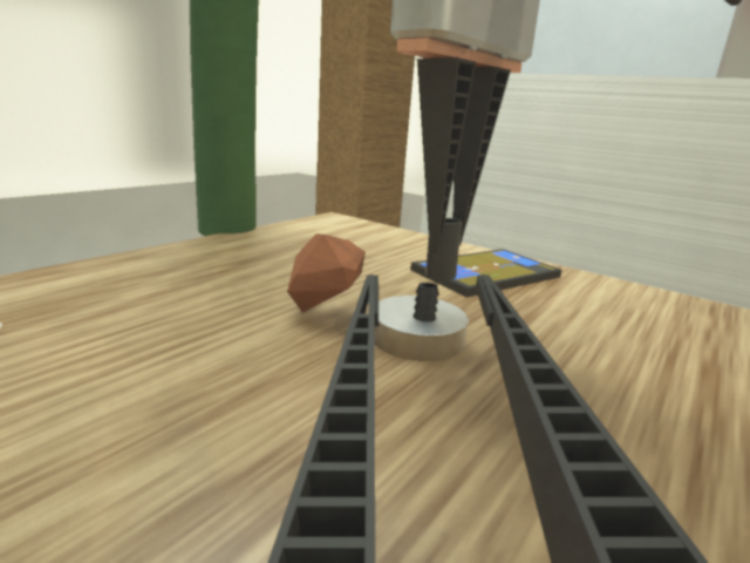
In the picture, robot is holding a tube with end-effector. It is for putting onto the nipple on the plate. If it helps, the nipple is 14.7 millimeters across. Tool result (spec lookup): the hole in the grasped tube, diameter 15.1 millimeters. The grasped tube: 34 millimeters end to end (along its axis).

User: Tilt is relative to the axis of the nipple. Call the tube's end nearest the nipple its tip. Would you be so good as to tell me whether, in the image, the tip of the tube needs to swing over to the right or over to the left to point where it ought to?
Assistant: It needs to swing 2° over to the left.
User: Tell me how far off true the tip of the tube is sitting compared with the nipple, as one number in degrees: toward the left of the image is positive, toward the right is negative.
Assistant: -2°
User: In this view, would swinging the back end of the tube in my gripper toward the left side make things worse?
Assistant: Yes
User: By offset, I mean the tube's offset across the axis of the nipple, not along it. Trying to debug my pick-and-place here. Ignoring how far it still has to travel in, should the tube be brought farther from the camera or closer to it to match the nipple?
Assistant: Closer
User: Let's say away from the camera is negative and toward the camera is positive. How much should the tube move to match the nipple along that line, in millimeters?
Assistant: +11.3 mm
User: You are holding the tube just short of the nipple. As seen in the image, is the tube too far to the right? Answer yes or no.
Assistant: Yes
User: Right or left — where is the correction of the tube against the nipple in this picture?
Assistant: Left
